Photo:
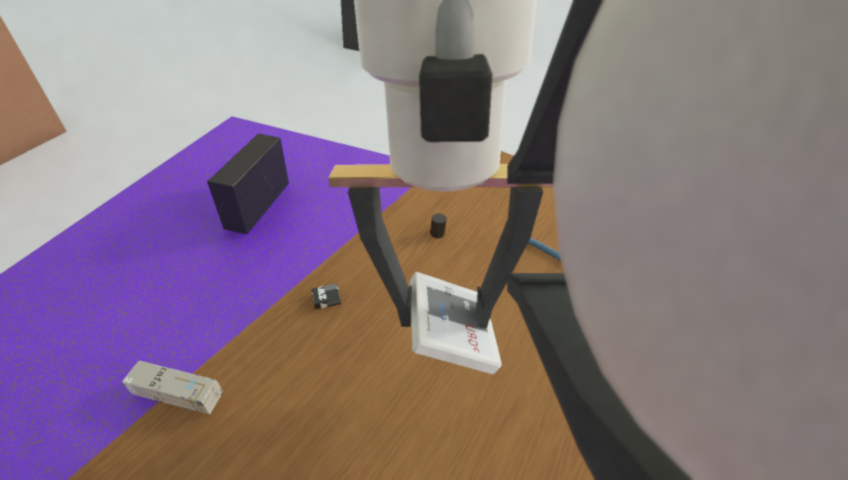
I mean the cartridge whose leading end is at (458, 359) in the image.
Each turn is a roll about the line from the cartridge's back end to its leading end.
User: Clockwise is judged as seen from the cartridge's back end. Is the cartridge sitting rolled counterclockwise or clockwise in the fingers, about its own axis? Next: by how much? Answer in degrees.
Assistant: counterclockwise, 27°
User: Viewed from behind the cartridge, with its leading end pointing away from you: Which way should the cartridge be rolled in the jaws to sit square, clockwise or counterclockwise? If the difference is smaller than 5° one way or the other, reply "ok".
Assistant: clockwise
